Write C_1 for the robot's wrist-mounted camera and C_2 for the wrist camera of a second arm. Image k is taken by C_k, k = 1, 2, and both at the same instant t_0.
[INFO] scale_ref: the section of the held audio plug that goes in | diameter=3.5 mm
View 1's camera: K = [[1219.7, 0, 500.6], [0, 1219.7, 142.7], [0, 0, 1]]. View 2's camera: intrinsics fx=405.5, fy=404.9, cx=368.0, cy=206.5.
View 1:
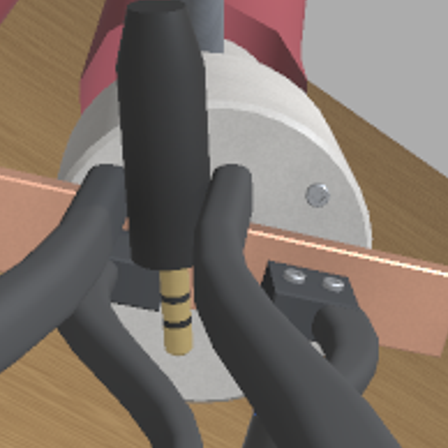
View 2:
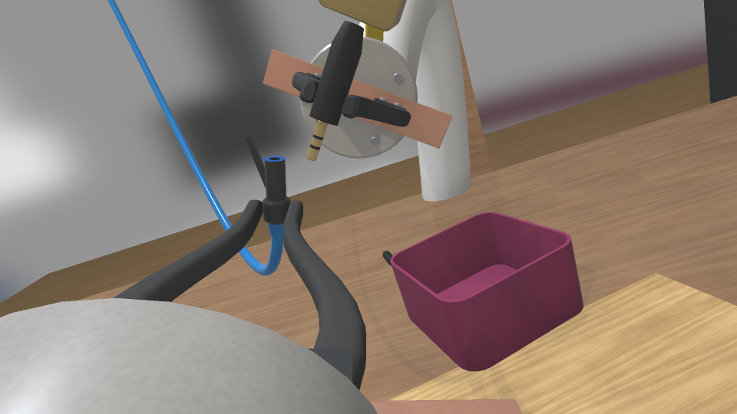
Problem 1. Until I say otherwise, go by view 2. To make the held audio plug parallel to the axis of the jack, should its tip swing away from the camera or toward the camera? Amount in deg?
Away, 1°
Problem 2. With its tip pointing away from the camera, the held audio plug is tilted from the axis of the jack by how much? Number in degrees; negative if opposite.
-1
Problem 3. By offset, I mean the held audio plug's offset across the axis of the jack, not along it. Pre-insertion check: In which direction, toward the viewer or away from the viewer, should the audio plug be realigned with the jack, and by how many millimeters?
Away from the viewer, 9.3 mm
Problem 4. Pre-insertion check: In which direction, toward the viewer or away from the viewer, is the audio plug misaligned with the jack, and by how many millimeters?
Toward the viewer, 9.3 mm
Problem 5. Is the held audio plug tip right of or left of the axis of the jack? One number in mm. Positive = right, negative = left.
+12.5
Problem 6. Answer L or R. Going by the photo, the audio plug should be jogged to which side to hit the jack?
L
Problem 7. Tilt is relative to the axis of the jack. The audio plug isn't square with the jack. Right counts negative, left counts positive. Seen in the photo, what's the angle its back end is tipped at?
-18°
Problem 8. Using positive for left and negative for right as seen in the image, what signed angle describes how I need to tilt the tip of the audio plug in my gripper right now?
-18°
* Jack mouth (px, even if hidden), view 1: (283, 413)
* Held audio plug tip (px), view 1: (179, 351)
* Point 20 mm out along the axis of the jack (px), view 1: (329, 269)
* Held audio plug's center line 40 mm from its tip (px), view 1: (159, 49)
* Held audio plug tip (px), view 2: (311, 159)
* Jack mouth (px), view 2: (274, 158)
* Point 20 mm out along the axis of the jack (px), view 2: (272, 101)
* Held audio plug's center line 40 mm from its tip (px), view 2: (348, 41)
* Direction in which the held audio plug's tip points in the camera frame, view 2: [-0.34, 0.91, 0.26]
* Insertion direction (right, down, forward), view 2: [-0.04, 0.93, 0.35]
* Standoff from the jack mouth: 2.0 mm
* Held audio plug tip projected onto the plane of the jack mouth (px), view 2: (311, 165)
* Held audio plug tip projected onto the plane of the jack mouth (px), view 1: (175, 364)
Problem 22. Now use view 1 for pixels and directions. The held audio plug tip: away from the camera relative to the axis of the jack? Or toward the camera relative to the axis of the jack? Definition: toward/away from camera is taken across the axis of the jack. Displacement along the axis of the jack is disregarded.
Away
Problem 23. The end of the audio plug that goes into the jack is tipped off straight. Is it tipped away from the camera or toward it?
away
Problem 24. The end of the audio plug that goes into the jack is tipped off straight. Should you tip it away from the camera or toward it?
toward
